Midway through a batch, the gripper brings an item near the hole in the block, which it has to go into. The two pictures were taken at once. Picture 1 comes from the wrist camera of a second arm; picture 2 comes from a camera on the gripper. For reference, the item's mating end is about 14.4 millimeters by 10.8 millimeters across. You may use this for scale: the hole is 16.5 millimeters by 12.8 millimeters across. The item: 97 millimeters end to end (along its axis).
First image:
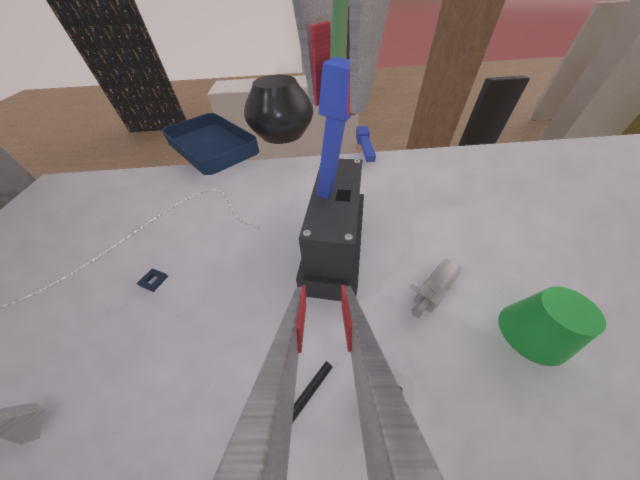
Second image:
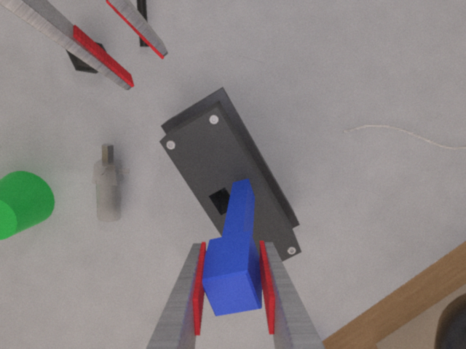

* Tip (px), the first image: [324, 193]
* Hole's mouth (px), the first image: [343, 195]
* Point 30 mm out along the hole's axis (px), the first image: [344, 165]
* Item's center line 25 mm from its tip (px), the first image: [328, 168]
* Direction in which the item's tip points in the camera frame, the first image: [-0.11, 0.67, 0.73]
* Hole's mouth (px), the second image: [222, 201]
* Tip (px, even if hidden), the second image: [244, 189]
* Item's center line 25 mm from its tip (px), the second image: [241, 208]
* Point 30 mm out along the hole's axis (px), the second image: [221, 220]
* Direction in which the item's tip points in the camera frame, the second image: [0.10, -0.41, 0.91]
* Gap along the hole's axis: 1.3 mm
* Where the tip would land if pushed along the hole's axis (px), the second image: [243, 188]
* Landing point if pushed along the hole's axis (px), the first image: [324, 194]
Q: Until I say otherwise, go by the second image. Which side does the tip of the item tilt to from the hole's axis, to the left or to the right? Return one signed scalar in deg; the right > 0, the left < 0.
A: 6
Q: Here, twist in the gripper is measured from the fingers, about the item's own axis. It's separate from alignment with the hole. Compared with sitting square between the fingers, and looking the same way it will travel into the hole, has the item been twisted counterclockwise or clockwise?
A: counterclockwise
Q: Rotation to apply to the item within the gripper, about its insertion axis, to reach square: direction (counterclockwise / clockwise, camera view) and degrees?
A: clockwise, 17°
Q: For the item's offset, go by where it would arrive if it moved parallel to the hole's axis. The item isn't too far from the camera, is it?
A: No, it isn't.
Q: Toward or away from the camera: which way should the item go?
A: Away from the camera
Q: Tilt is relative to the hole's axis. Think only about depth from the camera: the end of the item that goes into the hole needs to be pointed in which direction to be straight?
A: Away from the camera
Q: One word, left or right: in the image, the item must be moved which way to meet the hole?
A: left
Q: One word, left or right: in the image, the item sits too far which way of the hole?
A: right
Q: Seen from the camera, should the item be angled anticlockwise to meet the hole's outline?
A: Yes
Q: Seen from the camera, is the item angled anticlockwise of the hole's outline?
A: No
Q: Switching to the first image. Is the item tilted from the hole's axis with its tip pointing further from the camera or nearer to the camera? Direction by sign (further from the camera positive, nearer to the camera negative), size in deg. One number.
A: -2
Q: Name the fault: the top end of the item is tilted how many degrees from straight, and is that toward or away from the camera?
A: 2 degrees away from the camera
